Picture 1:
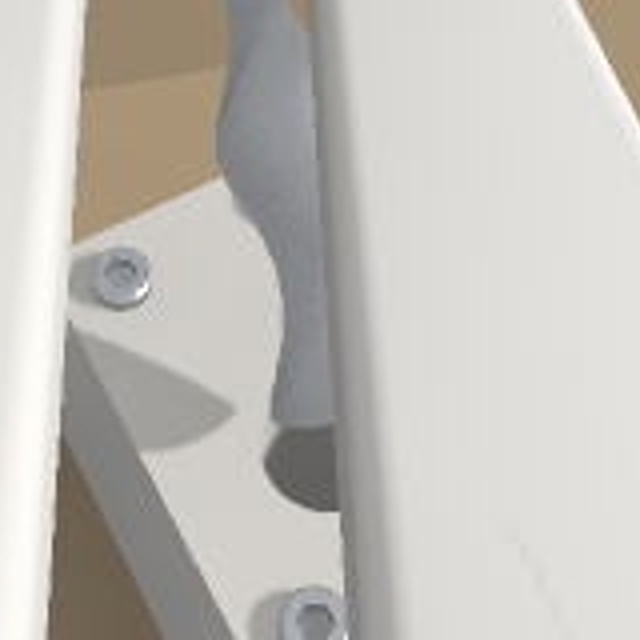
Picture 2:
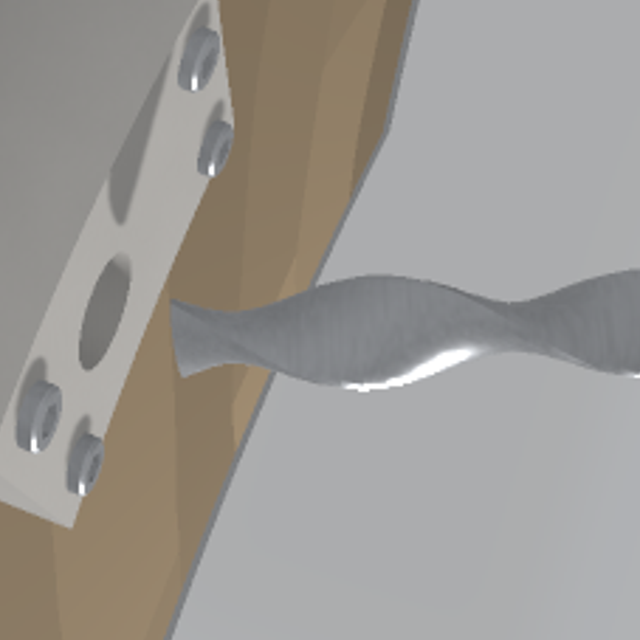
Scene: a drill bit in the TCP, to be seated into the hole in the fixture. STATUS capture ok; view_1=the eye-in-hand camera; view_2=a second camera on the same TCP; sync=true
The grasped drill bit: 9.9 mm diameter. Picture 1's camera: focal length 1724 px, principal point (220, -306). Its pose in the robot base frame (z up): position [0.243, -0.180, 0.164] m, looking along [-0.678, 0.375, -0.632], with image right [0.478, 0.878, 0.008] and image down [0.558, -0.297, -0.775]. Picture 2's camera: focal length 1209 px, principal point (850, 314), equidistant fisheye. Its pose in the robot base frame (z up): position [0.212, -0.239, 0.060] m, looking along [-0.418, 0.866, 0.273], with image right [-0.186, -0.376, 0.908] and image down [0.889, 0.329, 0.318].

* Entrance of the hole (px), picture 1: (325, 446)
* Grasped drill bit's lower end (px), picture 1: (330, 403)
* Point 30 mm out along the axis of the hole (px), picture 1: (345, 234)
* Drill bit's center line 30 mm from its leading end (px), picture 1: (268, 80)
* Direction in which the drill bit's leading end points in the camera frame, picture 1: [0.17, 0.92, 0.34]
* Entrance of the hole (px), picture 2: (105, 310)
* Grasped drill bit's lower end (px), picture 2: (177, 339)
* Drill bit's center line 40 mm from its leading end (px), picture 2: (625, 323)
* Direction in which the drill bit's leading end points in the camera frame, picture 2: [-0.91, 0.03, -0.41]
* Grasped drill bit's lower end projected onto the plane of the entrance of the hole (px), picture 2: (104, 311)
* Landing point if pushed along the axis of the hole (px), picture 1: (325, 448)
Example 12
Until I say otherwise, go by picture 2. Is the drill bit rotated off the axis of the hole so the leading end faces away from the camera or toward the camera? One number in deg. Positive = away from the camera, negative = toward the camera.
-5
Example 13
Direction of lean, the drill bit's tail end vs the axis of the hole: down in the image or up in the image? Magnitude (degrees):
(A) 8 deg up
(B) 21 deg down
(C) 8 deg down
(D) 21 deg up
D
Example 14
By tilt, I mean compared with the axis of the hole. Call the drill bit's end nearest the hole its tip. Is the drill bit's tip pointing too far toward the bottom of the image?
Yes
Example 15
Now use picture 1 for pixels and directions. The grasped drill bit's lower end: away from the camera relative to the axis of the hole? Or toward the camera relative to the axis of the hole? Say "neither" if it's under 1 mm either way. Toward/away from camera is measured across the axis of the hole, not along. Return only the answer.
neither
